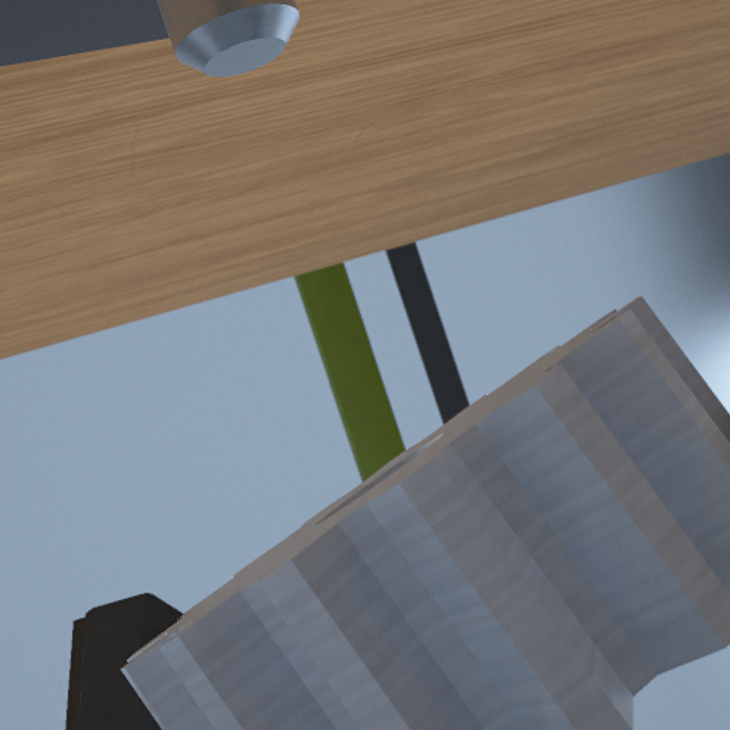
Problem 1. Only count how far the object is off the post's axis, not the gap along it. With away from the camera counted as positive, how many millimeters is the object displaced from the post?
-2.2 mm
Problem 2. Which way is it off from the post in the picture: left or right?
Left
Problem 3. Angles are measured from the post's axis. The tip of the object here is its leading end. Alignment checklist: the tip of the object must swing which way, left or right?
right
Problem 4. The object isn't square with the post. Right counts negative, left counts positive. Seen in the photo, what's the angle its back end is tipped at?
-17°
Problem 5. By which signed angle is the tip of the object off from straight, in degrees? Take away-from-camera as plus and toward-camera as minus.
+2°
